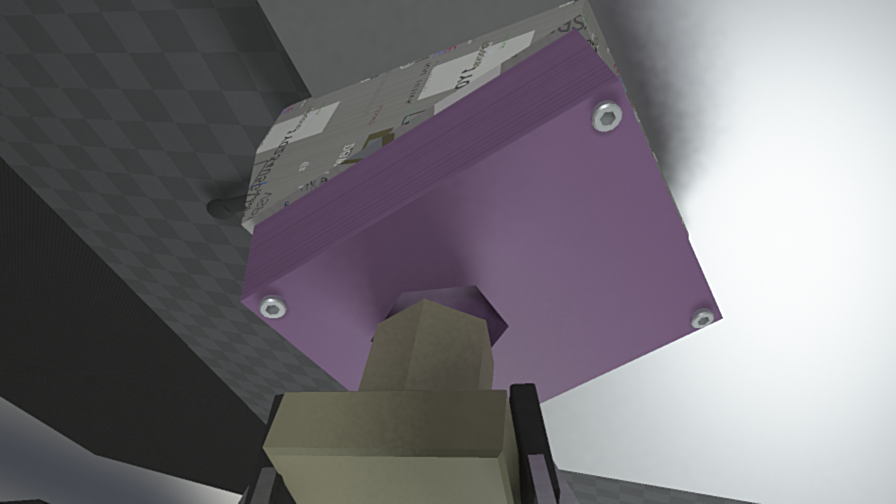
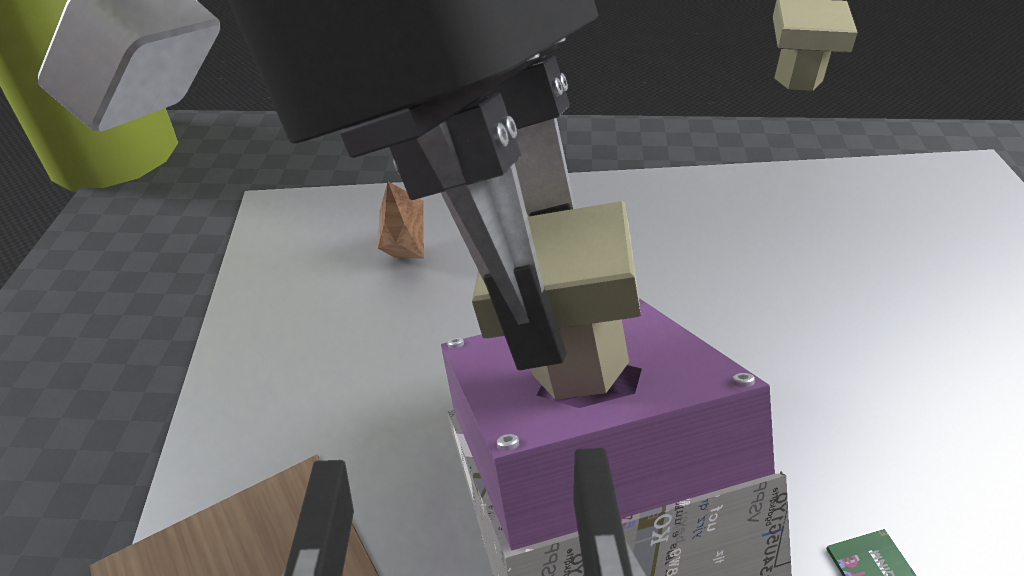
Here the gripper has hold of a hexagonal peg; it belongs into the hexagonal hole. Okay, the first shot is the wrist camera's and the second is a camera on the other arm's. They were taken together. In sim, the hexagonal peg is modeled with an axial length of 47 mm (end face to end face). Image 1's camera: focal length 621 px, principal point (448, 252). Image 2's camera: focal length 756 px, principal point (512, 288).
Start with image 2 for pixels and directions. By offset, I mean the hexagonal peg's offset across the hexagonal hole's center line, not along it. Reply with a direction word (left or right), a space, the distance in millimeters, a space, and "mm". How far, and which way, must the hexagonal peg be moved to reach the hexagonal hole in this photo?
right 2.6 mm
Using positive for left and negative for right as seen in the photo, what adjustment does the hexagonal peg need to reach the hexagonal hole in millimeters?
-2.6 mm
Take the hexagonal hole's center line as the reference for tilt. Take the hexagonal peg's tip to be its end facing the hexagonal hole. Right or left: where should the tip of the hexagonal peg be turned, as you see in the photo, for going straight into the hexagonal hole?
left
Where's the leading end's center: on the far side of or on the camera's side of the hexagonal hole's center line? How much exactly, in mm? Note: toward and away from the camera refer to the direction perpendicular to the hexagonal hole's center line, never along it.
1.1 mm to the camera's side
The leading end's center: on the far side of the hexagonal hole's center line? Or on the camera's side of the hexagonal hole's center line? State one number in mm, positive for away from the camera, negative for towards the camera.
-1.1
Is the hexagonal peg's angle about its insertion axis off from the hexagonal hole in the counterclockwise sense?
No.
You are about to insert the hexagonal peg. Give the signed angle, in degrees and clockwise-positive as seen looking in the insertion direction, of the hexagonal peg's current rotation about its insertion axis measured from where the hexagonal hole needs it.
+21°
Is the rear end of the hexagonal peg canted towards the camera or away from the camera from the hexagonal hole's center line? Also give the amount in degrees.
14 degrees towards
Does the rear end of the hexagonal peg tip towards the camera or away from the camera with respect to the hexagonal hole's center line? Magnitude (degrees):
14 degrees towards
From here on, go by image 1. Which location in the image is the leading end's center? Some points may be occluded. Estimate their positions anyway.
(436, 344)
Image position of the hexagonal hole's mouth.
(440, 333)
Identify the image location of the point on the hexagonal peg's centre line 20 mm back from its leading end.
(424, 407)
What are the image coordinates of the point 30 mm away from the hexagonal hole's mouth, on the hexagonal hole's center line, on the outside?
(456, 427)
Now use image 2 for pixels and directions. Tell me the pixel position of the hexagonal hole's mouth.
(589, 381)
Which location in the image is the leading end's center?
(580, 368)
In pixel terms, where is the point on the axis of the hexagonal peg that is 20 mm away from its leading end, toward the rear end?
(569, 319)
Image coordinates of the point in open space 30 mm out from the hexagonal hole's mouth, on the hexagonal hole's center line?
(578, 297)
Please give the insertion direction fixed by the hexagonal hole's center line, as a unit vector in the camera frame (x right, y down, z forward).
[0.15, 0.94, 0.29]
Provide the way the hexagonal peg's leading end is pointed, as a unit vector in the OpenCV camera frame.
[0.22, 0.83, 0.52]
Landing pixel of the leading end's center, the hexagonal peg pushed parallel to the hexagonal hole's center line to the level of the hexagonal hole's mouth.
(582, 384)
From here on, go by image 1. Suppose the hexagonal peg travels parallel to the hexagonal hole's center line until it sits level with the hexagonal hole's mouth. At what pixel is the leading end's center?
(434, 328)
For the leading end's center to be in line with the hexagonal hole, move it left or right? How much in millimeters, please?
1.4 mm right
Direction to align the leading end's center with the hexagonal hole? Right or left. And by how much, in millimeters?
1.4 mm right
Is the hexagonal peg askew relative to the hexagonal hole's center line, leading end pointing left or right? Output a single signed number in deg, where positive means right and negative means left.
15
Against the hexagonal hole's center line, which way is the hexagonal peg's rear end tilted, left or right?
left
